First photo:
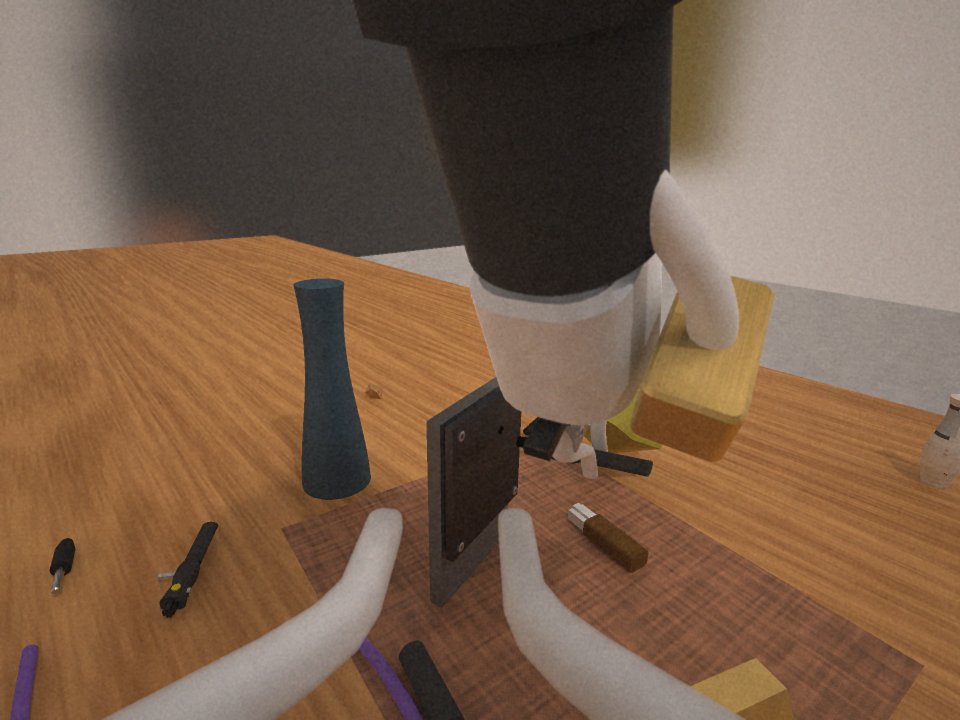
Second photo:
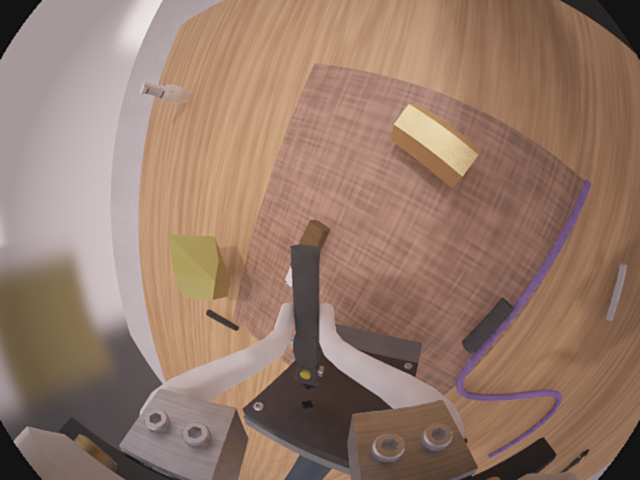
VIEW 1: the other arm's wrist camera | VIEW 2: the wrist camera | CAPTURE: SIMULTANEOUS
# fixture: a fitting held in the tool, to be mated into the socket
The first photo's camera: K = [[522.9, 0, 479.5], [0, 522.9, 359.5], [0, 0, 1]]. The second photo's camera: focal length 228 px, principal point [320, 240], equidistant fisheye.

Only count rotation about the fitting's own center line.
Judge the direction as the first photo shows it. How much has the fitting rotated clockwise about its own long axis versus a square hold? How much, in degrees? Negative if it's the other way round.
17
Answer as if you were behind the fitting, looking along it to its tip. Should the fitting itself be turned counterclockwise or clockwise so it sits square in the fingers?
counterclockwise
